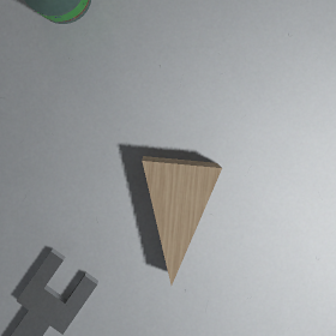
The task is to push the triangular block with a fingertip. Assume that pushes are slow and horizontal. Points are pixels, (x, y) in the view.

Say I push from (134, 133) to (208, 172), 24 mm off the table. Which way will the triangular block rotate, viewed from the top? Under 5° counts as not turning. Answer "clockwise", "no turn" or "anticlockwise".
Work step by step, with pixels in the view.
In the view, it goes mostly right.
The center of mass is at (177, 200).
The push's line passes above the center of mass.
Pushing right, above the center of mass, turns it clockwise.
Answer: clockwise
